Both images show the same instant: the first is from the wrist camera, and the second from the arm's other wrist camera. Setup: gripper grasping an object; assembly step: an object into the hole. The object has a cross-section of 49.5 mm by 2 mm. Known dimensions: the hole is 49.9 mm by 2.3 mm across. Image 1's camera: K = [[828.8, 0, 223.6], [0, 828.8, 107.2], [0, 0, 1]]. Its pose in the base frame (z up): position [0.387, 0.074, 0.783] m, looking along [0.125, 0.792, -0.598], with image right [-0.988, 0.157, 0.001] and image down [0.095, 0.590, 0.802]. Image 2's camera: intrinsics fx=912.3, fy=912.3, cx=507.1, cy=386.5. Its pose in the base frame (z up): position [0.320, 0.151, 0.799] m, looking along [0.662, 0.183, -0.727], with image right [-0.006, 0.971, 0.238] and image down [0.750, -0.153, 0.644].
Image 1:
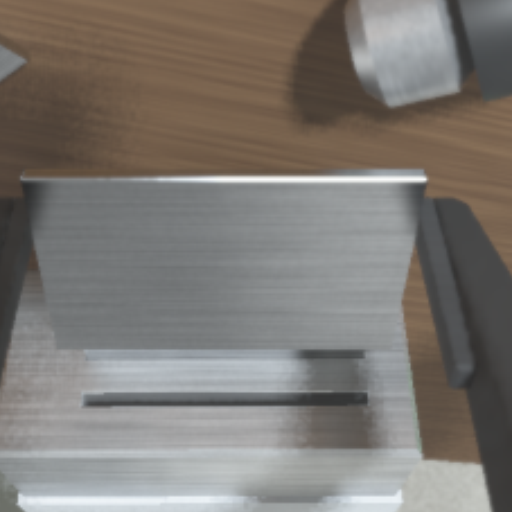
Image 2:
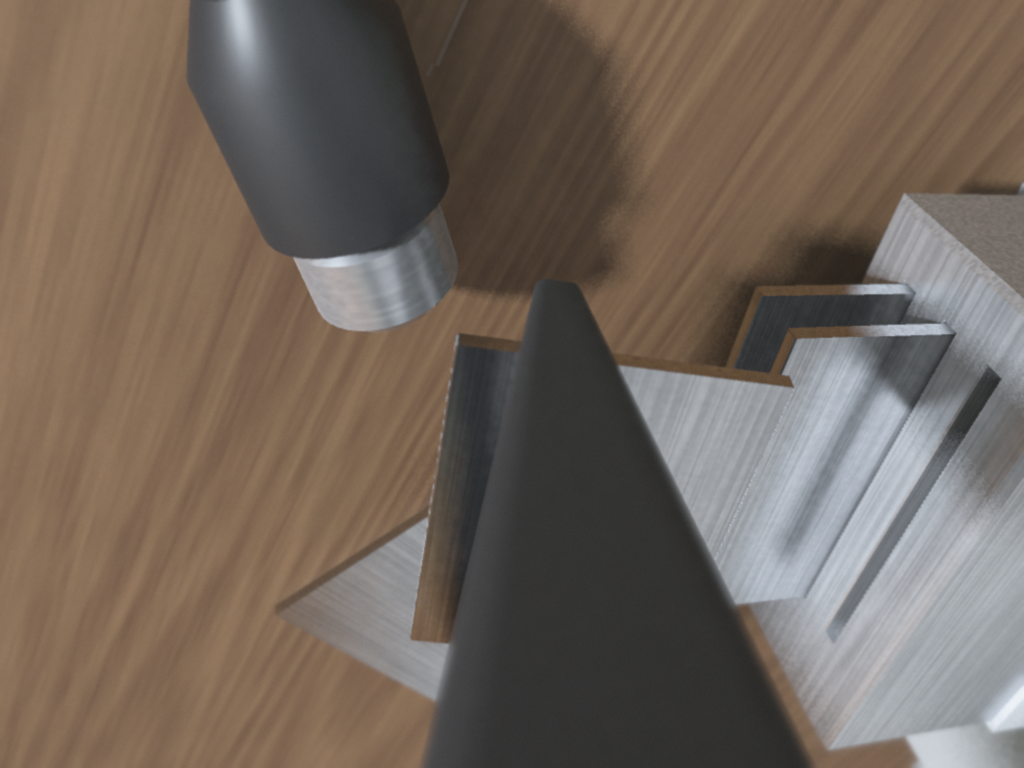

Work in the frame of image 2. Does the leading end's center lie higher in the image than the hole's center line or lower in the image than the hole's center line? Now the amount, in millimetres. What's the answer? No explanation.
0.1 mm higher
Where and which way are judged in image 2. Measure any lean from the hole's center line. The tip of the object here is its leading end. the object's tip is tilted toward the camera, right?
yes
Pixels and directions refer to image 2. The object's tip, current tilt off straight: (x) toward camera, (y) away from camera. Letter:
x
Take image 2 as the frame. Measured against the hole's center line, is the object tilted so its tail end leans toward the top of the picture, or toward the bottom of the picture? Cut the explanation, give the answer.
Up
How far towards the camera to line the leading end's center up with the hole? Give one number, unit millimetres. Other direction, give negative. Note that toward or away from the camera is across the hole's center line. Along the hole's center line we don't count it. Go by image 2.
-0.1
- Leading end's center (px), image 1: x=224, y=344
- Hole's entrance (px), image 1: x=225, y=398
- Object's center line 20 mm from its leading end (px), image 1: x=224, y=255
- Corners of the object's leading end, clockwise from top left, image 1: x=60, y=338, x=387, y=338, x=390, y=350, x=58, y=350
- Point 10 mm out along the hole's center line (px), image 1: x=224, y=379
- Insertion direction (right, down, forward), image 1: [0.01, 0.60, 0.80]
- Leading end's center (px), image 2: x=720, y=539
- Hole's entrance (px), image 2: x=899, y=522
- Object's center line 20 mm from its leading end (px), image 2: x=557, y=521
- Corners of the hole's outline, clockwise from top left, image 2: x=986, y=365, x=999, y=379, x=832, y=644, x=824, y=630
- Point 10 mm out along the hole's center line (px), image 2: x=832, y=529
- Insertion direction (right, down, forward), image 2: [0.96, -0.04, 0.28]
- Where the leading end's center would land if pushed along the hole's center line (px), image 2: x=899, y=521
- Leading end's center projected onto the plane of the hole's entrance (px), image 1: x=225, y=398
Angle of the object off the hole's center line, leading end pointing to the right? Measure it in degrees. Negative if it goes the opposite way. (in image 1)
-1
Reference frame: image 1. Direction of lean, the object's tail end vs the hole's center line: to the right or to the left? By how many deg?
1 degree right
